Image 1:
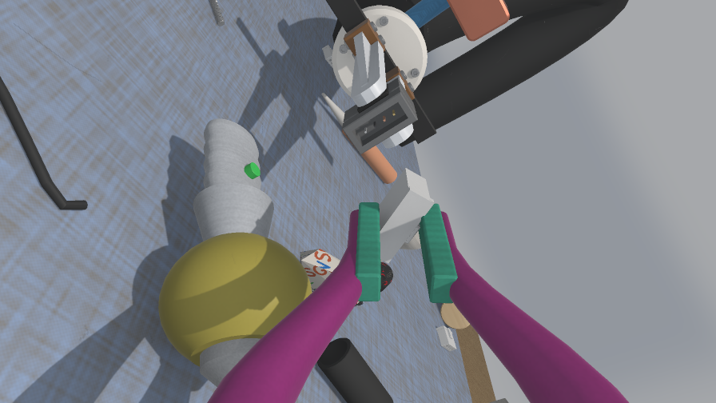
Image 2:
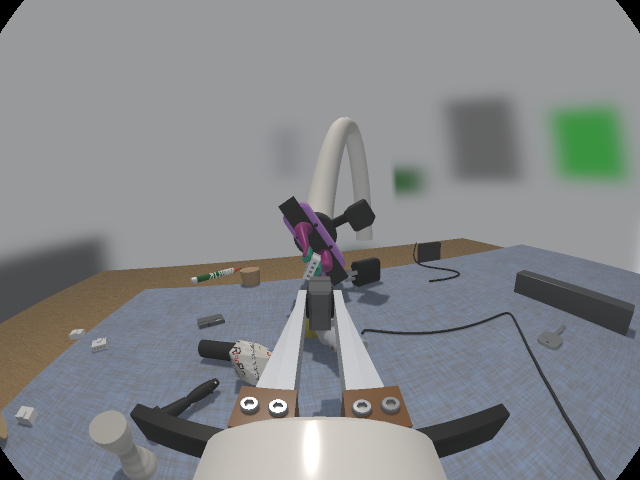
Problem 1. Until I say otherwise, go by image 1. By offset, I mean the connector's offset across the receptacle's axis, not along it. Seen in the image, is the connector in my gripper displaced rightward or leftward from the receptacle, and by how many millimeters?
Rightward, 3.7 mm
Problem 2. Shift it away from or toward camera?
Toward
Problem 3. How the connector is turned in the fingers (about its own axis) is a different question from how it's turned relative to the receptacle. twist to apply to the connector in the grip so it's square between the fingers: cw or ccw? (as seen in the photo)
ccw
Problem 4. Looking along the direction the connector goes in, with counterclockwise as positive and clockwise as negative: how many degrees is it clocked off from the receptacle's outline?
25.8°
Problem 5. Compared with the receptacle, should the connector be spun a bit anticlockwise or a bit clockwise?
clockwise
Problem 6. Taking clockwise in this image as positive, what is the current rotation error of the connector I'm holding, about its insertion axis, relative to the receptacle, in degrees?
-25.8°
